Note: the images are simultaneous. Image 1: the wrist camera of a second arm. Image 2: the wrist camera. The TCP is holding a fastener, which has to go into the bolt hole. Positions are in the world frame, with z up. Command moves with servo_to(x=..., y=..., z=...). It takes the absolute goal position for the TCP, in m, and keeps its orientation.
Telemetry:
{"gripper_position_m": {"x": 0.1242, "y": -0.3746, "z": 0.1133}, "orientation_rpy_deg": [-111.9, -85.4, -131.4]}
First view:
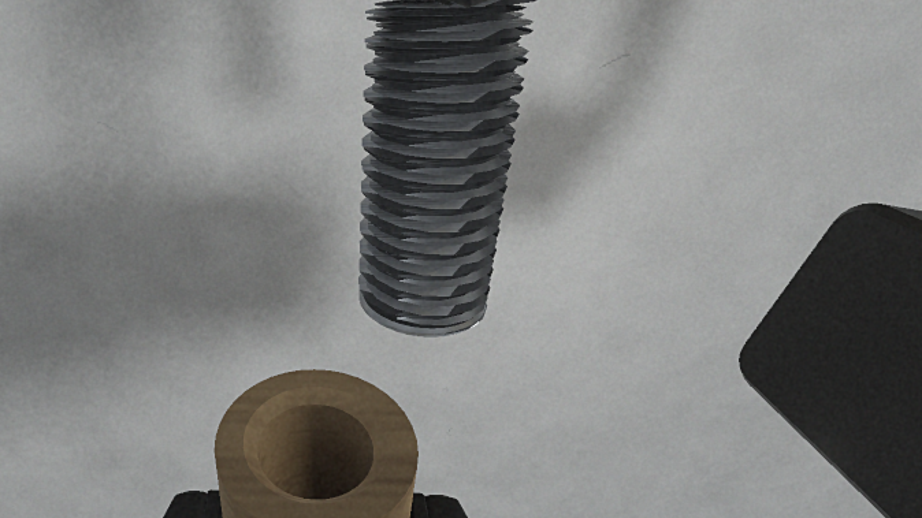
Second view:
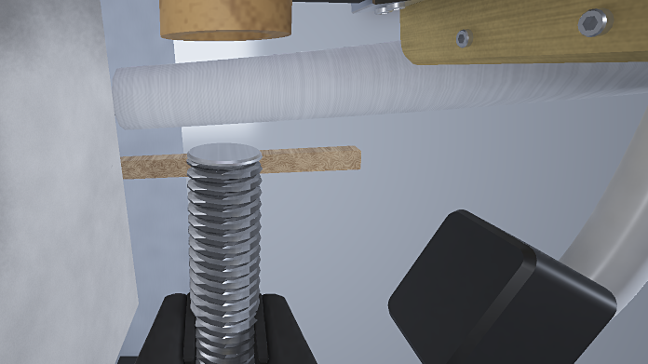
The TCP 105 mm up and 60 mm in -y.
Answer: servo_to(x=0.1242, y=-0.4346, z=0.2183)
